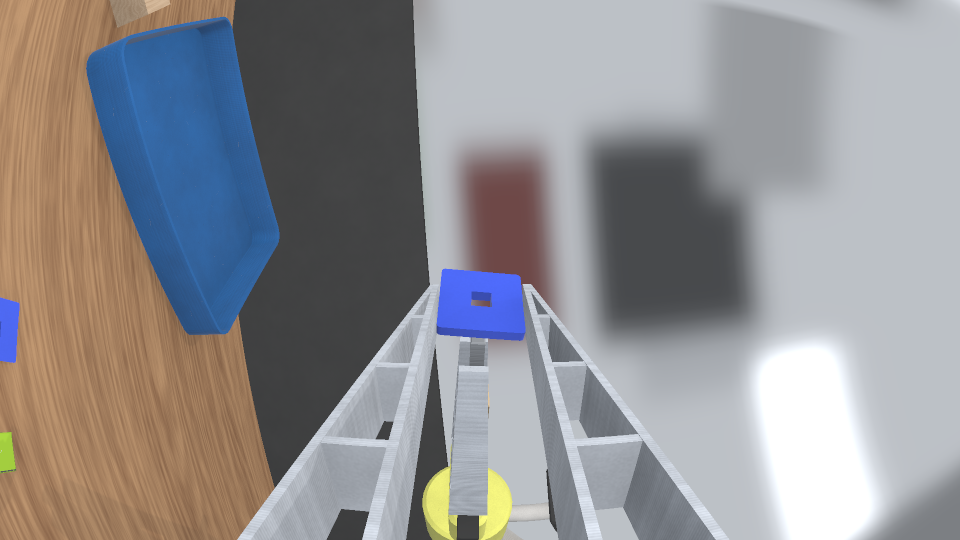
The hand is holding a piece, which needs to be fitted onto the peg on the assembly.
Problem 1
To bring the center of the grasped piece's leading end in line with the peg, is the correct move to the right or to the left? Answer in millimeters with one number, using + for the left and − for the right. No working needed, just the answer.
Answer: +0.3

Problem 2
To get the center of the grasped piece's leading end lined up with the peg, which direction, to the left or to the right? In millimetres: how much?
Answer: 0.3 mm left

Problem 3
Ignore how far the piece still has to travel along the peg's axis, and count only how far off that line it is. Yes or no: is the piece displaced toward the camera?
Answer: Yes

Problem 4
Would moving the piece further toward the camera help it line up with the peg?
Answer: No

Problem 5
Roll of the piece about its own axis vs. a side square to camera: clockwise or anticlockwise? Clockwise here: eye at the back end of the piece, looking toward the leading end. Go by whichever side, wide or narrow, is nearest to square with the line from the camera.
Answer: anticlockwise

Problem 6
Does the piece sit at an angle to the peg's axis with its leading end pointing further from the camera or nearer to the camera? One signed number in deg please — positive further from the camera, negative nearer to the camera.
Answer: +1.6

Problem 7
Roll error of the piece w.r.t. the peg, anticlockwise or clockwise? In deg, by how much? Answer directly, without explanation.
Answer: 0.0 degrees

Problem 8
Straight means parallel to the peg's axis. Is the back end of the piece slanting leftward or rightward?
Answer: It slants rightward.
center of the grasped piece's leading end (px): [480, 307]
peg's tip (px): [477, 337]
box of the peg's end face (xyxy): [472, 333, 483, 342]
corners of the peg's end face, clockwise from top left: [472, 333], [483, 333], [483, 342], [472, 341]
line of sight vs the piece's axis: 45.4 degrees
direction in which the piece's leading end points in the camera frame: [-0.11, 0.76, 0.64]
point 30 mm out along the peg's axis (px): [480, 282]
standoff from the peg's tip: 21.8 mm
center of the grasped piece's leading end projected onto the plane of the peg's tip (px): [478, 346]
